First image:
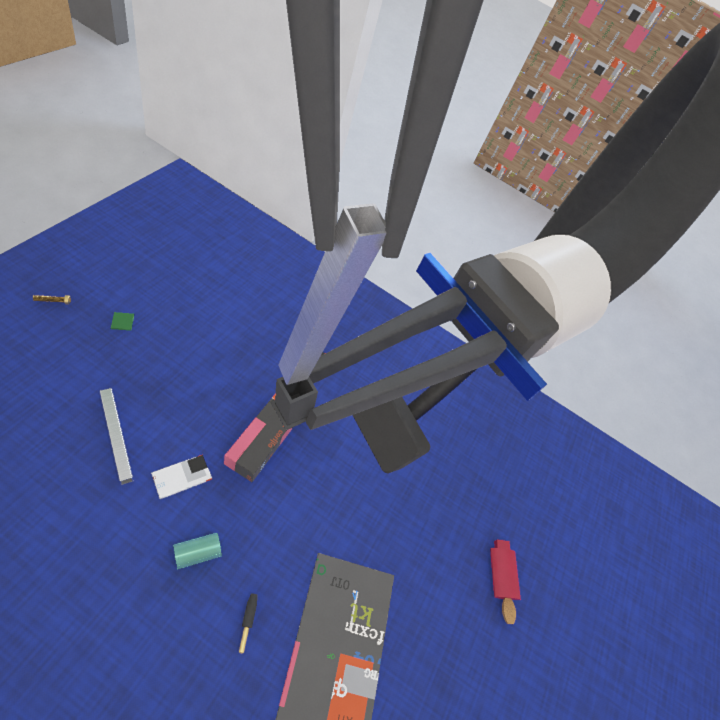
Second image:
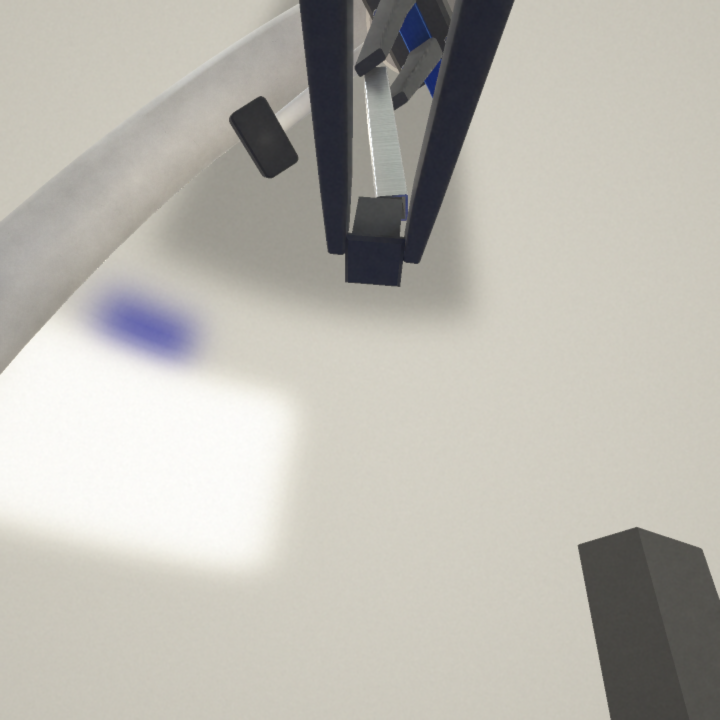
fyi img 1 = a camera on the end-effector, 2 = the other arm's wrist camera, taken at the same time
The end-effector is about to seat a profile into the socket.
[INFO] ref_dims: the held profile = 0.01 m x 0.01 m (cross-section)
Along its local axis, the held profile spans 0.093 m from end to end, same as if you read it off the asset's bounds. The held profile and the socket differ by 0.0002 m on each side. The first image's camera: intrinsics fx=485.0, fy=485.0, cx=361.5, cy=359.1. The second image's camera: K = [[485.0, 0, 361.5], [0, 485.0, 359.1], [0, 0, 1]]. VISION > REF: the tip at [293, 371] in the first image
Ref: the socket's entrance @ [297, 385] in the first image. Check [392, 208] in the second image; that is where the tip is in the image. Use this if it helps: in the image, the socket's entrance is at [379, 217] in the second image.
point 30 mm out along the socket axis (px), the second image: [385, 171]
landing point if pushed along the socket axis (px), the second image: [391, 219]
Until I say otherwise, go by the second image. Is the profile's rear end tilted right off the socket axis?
no
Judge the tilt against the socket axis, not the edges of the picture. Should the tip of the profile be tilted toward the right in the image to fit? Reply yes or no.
no
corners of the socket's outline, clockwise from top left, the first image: [280, 380], [302, 371], [313, 390], [292, 399]
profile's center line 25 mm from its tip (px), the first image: [307, 343]
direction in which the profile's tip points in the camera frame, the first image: [-0.33, 0.45, 0.83]
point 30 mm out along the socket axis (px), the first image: [303, 347]
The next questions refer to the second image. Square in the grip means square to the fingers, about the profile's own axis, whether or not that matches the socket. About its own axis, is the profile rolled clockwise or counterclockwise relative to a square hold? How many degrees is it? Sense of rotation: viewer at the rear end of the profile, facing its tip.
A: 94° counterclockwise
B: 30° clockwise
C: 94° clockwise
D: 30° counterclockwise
D
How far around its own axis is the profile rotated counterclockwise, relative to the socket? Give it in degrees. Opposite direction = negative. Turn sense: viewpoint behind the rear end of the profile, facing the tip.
-5
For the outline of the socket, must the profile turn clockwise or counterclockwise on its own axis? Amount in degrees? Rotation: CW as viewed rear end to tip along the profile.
5° counterclockwise
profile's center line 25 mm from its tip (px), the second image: [386, 165]
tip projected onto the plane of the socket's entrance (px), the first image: [292, 379]
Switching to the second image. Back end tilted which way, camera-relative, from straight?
Toward the camera.
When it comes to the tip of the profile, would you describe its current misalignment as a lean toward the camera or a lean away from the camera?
Away
